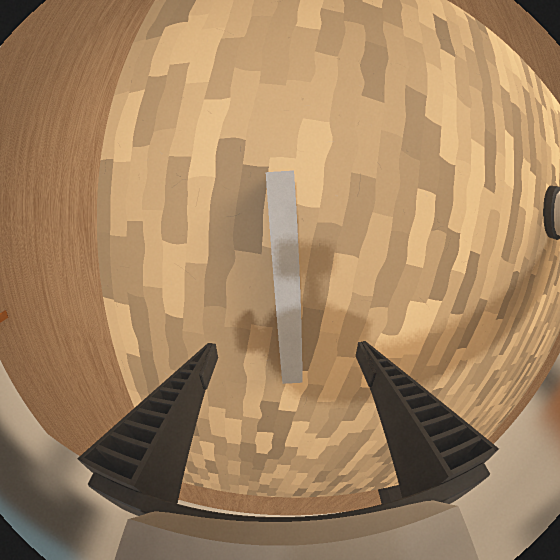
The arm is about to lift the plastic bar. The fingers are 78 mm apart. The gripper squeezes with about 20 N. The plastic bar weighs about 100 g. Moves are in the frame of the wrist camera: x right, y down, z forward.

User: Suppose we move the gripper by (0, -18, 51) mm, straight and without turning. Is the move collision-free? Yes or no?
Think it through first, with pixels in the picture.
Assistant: Path of the gripper's tip: (287, 352) to (285, 308)
Height above the table: 94 mm to 40 mm
Nothing is in the way.
Answer: Yes
